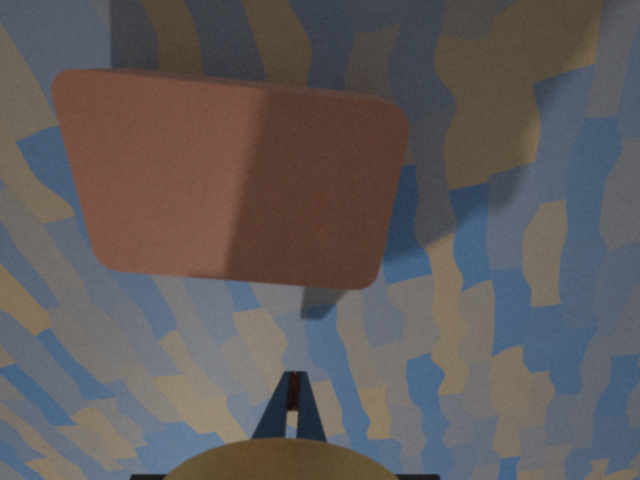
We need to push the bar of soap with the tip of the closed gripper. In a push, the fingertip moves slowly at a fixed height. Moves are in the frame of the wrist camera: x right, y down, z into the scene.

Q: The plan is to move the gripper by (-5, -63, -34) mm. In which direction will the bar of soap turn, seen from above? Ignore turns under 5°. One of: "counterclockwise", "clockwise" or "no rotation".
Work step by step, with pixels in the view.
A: The push goes from (295, 373) to (274, 232).
In the view, it goes mostly up.
The center of mass is at (246, 183).
The push's line passes right of the center of mass.
Pushing up, right of the center of mass, turns it counterclockwise.
Answer: counterclockwise
